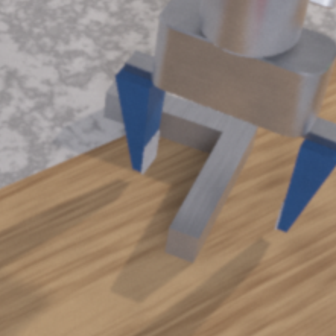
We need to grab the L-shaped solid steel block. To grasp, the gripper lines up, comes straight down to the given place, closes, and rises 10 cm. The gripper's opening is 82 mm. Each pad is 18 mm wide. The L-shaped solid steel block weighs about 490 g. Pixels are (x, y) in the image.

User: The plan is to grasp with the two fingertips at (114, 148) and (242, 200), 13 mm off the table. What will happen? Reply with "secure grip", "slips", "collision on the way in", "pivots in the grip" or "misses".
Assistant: secure grip
